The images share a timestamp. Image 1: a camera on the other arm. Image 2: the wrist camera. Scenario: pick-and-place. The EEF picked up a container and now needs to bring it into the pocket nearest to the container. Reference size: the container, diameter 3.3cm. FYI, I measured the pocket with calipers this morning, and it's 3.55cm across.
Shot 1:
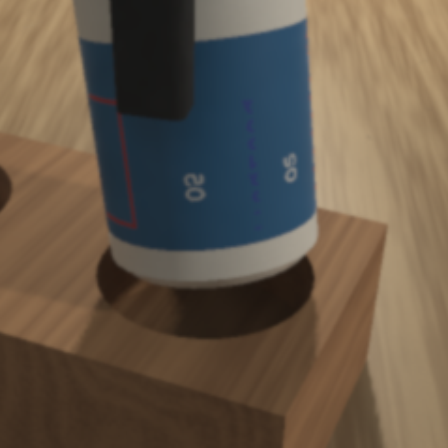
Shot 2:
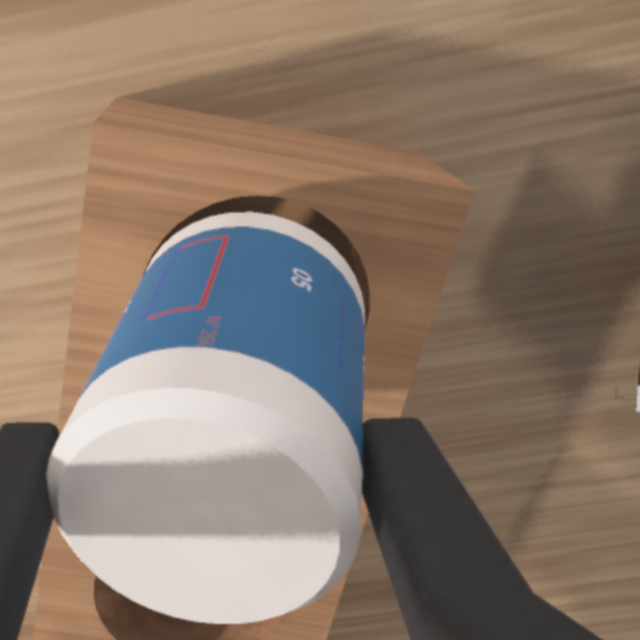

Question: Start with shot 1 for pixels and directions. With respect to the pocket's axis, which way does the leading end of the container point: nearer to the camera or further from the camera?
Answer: Nearer
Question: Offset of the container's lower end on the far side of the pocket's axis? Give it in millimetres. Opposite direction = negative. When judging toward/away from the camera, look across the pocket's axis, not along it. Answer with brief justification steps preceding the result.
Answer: Shot 1: leading end at x=216, y=252, pocket at x=206, y=271
Shot 2: leading end at x=250, y=310, pocket at x=253, y=310
Let g be the gap along the axis, d the offset away from shot 1's camera, and s the offset to the right in shot 1
s ≈ 1.5 mm
In shot 1 it looks 3.2 mm out along the axis: 0.82 g + 0.57 d = 3.2
In shot 2 it looks -0.4 mm across the axis (right is positive): -1.0 d - 0.04 s = -0.4
Solving: g = 3.7 mm, d = 0.3 mm
Answer: 0.3
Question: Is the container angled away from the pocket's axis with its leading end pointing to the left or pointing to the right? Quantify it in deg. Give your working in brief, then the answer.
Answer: Leading end at x=216, y=252
30 mm back along its center line: x=196, y=62
If it were straight, that would be at x=220, y=74
The difference has a component of 24.9 px to the left
At about 6.94 px/mm, that's 24.9 / 6.94 = 3.6 mm
Its back end leans asin(3.6 / 30) = 7° that way, so its leading end points to the right
Answer: Right, 7 degrees
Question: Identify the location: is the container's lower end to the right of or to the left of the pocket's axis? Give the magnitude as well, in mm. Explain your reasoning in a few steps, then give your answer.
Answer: Leading end at x=216, y=252, pocket at x=206, y=271
Gap along the axis ≈ 3.6 mm
Pushed straight in, it lands at x=215, y=270
Its miss has a component of 9.3 px to the right
Scale that way ≈ 6.13 px/mm
Offset = 9.3 / 6.13 = 1.5 mm
Answer: Right, 1.5 mm
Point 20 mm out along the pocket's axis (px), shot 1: x=208, y=161
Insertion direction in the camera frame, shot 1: [-0.06, 0.79, 0.61]
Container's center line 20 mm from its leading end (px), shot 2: x=230, y=389
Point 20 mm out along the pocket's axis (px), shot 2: x=262, y=366
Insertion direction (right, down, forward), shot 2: [0.02, -0.42, 0.91]
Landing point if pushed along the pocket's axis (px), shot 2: x=249, y=302
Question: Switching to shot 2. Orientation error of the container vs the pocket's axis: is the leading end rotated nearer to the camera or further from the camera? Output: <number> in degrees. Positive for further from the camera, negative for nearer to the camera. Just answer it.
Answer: -7
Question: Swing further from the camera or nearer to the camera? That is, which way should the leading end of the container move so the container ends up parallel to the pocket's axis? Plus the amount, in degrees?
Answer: Further, 7 degrees
